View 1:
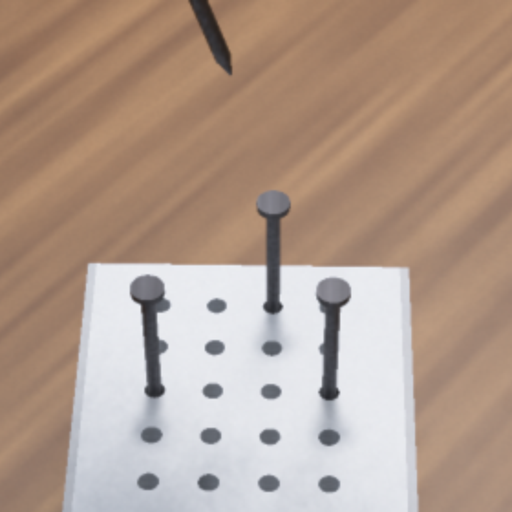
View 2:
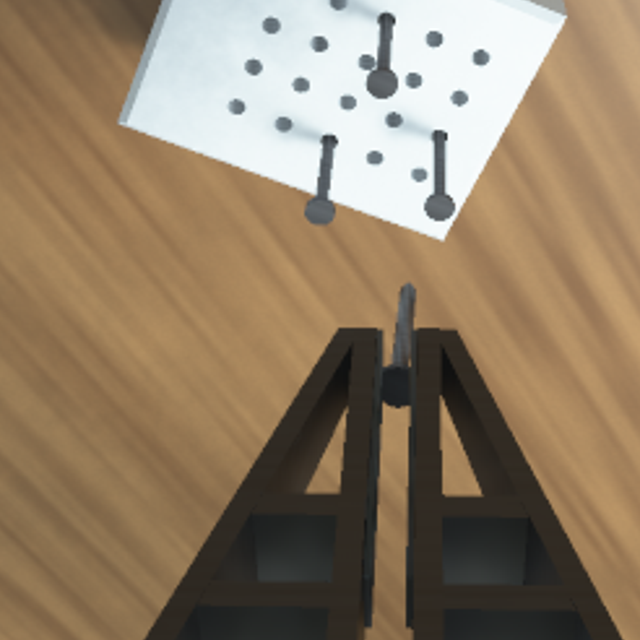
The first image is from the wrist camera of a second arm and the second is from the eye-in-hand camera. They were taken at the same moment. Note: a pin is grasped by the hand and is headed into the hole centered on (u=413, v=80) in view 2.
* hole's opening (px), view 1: (214, 347)
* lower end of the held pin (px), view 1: (230, 74)
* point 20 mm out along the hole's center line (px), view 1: (211, 236)
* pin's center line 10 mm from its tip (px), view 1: (203, 12)
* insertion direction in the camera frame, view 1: [0.00, 0.59, 0.81]
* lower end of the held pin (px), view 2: (409, 283)
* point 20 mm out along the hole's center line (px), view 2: (411, 153)
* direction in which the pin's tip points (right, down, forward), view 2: [0.04, -0.22, 0.97]
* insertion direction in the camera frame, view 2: [0.02, -0.51, 0.86]
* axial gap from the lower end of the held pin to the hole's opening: 43.8 mm
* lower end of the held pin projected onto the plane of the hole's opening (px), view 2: (413, 97)
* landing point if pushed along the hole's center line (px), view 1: (235, 340)
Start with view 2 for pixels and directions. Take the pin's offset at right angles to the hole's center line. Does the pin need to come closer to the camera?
Yes.
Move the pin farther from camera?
No
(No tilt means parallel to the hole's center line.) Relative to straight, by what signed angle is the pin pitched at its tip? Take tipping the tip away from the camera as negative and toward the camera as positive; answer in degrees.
-17.9°
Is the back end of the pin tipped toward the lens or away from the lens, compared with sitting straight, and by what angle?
Toward the lens, 17.9°
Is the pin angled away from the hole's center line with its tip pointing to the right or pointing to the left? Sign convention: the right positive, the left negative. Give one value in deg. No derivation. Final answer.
+1.7
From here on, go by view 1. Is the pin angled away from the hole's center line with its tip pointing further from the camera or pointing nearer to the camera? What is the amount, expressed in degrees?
further, 7.7 degrees
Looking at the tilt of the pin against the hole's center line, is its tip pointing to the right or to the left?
right
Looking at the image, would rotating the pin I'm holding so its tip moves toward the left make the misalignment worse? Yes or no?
No
